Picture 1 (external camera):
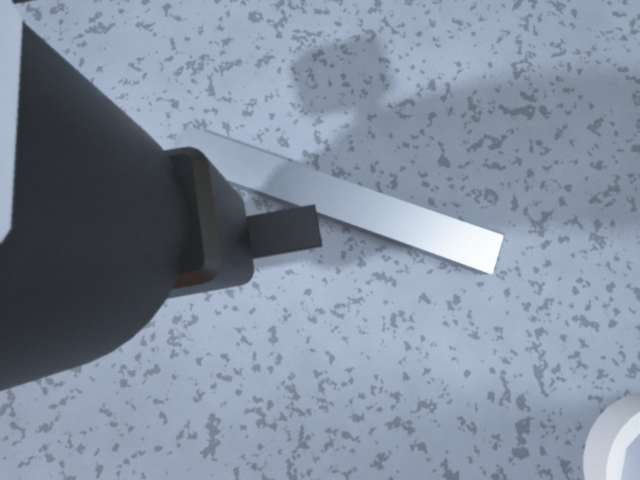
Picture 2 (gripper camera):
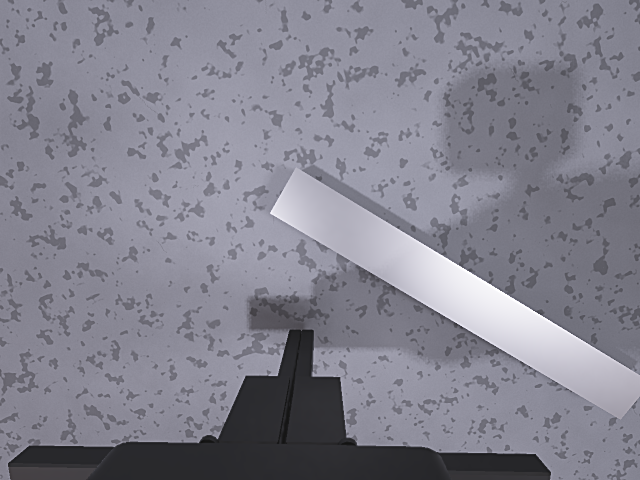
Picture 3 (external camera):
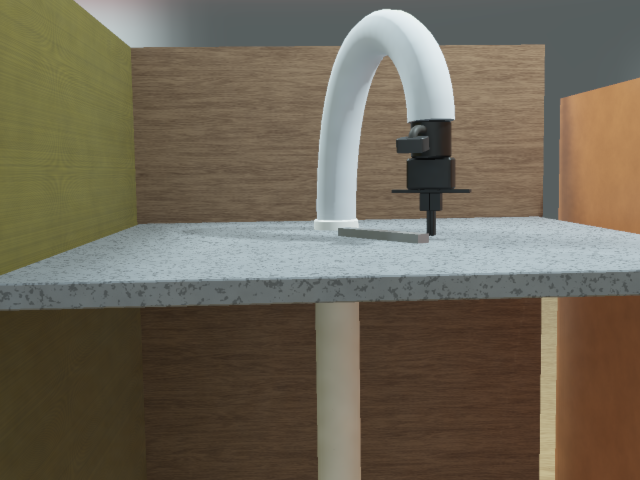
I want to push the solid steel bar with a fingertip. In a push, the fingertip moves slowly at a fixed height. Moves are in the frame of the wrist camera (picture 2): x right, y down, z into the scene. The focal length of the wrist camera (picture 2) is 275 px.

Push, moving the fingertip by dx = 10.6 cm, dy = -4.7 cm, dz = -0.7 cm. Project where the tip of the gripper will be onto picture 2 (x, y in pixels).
(509, 255)

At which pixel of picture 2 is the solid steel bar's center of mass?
(460, 295)

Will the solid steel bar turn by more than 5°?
Yes
